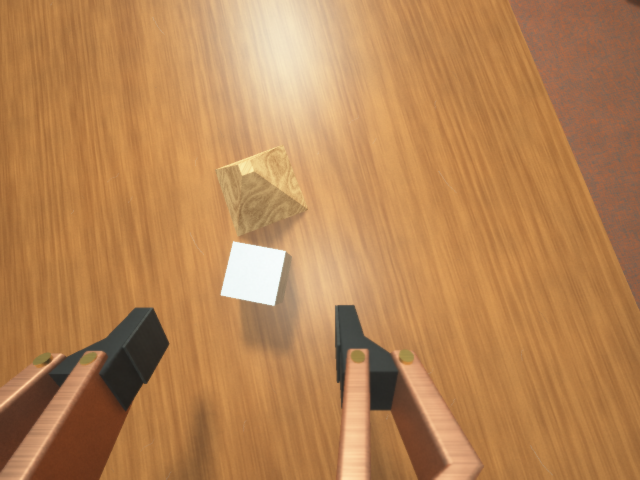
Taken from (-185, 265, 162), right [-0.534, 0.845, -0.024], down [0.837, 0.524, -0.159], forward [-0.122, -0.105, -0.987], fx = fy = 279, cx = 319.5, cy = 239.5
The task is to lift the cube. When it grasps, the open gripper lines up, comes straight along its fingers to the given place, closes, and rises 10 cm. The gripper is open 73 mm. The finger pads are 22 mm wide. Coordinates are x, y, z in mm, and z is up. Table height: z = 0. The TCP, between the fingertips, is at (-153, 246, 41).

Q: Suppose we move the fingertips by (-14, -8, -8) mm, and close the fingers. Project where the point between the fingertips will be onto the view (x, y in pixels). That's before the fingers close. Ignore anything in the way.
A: (255, 286)

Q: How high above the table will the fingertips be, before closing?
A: 33 mm

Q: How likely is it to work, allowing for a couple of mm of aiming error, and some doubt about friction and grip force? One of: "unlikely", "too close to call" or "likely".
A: unlikely

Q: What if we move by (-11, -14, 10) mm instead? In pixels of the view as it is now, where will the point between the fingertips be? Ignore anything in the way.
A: (227, 283)

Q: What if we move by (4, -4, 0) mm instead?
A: (233, 328)

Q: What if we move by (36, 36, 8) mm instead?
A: (267, 471)

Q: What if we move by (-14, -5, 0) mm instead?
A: (256, 289)

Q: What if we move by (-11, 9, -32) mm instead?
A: (289, 307)
